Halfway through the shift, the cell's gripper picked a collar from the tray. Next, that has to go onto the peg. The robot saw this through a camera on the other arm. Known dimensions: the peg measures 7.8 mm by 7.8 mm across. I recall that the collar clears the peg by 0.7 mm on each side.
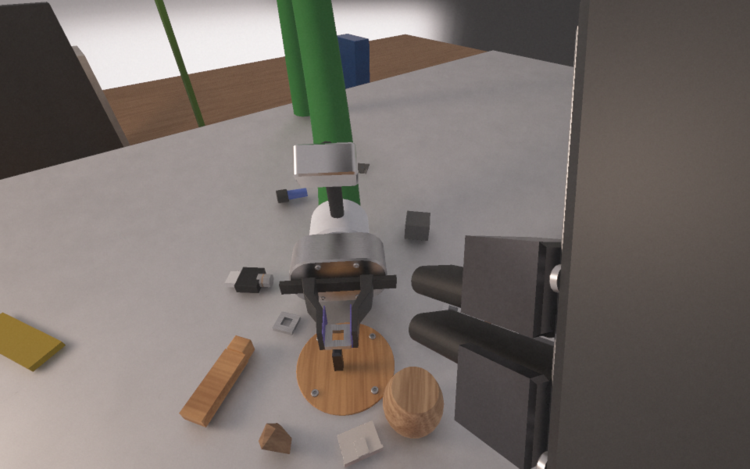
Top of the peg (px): (336, 350)
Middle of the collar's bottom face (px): (338, 338)
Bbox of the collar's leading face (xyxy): [324, 327, 351, 350]
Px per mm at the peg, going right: 1.2
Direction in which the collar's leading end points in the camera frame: [-0.04, 0.77, 0.63]
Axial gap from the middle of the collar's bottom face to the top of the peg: 11 mm
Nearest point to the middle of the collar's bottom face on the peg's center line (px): (335, 343)
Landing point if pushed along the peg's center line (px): (339, 345)
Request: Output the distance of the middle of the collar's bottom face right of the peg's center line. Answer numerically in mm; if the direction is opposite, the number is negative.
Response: 2
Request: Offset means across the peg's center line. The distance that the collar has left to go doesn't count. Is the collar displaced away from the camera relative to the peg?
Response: Yes
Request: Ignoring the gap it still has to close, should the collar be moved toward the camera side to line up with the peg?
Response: Yes
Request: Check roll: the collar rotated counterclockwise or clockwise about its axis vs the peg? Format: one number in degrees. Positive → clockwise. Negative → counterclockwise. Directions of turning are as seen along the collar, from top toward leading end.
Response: -1
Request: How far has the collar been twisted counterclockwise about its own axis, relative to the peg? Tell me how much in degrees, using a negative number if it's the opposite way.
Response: 1
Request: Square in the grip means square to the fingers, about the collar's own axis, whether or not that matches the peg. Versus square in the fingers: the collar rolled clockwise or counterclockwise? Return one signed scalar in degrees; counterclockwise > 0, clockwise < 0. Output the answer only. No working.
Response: 0
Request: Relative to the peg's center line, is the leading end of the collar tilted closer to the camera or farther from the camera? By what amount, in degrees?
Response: 0°
